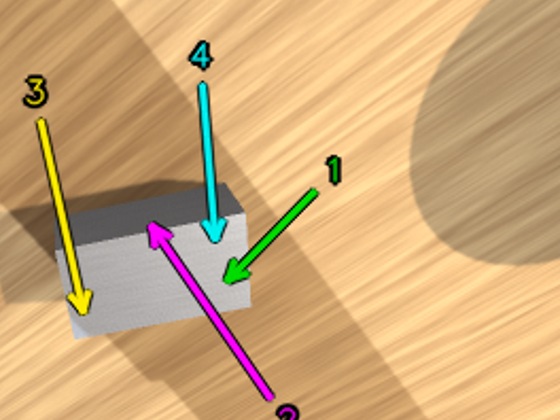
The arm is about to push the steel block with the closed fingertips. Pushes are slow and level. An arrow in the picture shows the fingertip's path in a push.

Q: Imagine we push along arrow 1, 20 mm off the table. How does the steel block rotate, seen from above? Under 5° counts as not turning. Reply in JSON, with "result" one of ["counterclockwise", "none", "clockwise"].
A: {"result": "clockwise"}
